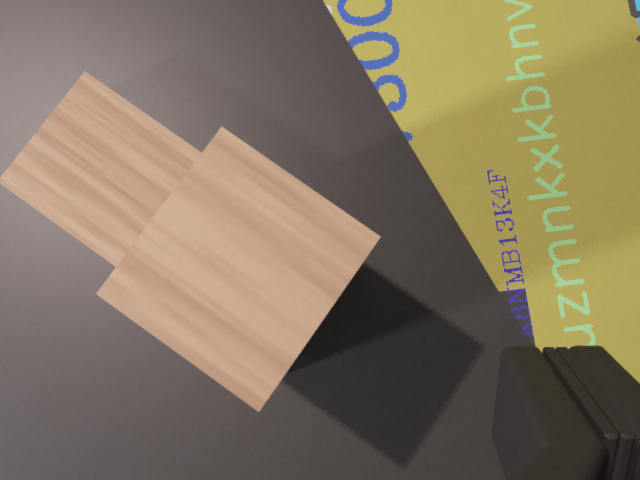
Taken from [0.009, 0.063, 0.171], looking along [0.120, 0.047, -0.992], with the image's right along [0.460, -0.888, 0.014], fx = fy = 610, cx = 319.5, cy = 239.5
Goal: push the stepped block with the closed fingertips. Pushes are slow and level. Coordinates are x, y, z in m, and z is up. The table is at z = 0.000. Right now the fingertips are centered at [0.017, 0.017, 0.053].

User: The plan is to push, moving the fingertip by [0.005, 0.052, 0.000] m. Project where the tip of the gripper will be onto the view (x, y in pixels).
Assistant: [314, 242]

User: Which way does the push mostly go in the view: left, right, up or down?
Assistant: left

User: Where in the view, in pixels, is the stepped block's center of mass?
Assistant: [219, 251]

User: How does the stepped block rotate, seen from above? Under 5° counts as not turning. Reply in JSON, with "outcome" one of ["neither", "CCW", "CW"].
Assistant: {"outcome": "CCW"}

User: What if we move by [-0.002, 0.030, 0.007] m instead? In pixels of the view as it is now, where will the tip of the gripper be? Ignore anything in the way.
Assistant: [405, 333]

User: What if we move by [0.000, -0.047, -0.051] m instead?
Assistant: [632, 453]
